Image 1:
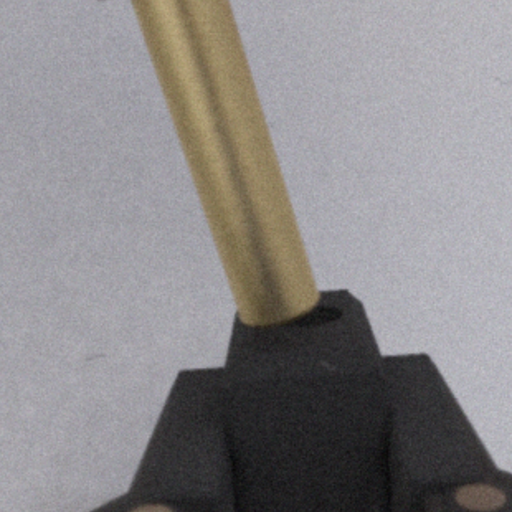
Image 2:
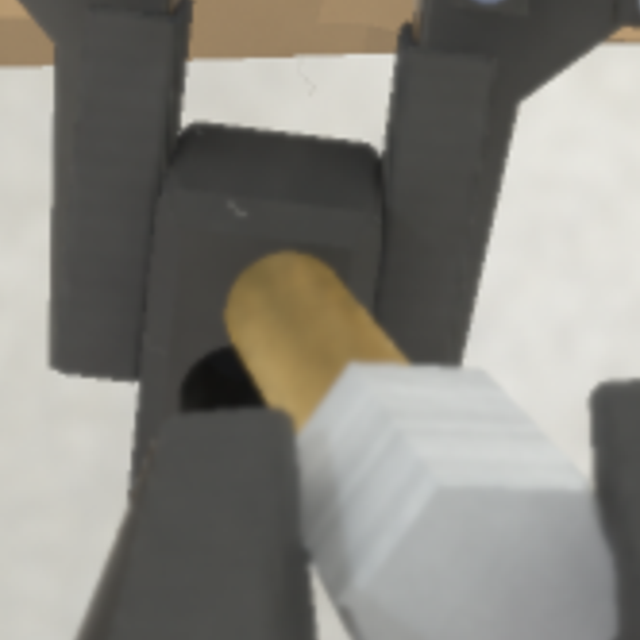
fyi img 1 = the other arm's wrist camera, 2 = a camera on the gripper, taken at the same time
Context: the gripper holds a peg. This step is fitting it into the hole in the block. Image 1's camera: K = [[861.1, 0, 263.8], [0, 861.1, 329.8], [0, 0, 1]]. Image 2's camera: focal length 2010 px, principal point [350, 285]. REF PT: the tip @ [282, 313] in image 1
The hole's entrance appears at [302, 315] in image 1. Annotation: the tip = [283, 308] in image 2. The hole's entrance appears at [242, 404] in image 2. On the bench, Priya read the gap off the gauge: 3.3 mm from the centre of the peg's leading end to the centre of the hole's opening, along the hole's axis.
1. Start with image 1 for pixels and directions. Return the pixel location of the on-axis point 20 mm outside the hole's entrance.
[292, 163]
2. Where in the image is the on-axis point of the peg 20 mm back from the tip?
[230, 154]
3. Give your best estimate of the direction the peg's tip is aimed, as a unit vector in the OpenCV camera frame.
[0.30, 0.88, 0.36]
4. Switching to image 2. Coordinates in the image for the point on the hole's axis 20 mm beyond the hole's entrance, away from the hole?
[226, 509]
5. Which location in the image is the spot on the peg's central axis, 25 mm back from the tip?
[351, 405]
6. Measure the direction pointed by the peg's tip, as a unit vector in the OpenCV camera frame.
[-0.22, -0.26, 0.94]
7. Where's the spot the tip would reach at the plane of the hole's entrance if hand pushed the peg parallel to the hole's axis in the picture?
[285, 294]
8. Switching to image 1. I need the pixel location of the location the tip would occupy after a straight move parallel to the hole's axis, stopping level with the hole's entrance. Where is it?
[284, 339]
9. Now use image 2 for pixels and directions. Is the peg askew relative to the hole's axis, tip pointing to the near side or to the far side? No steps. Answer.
Far side
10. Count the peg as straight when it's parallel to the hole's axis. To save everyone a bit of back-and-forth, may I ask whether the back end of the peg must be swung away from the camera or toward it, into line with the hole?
Away
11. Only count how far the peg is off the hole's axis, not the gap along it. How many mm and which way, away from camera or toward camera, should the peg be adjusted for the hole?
10 mm away from the camera.
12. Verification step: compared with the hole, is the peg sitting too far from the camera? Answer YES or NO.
NO
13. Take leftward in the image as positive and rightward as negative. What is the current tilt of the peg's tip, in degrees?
12.6°
